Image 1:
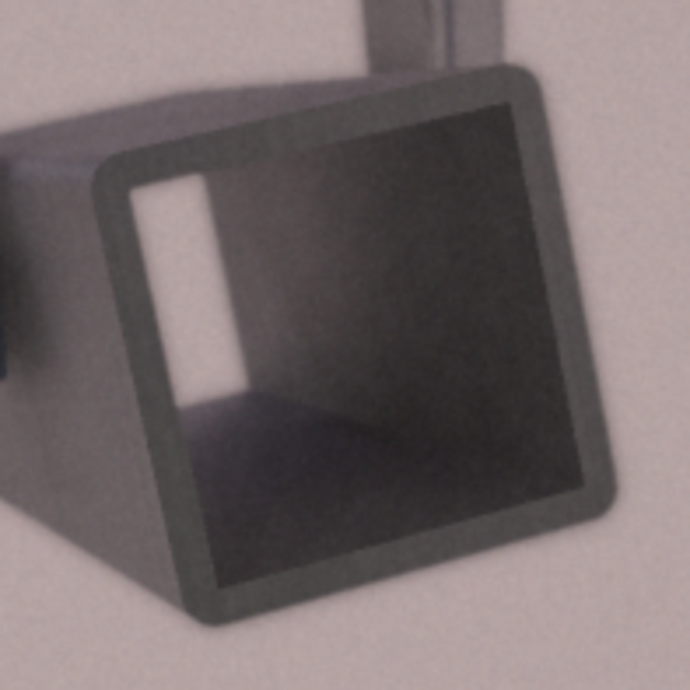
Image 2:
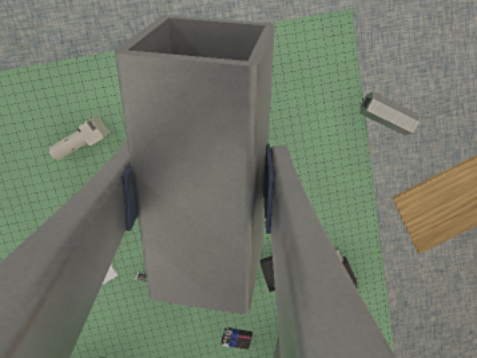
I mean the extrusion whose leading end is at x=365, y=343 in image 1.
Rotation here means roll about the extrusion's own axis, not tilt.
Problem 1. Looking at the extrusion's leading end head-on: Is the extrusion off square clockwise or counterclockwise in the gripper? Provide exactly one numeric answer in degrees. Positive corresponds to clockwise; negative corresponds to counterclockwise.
-10

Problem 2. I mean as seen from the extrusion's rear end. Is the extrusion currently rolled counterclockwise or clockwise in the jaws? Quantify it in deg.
Clockwise, 10°

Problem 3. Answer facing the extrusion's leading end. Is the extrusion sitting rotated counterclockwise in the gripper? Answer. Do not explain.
Yes

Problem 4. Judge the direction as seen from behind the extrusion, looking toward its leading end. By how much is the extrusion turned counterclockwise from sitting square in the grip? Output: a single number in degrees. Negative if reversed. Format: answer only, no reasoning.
-10
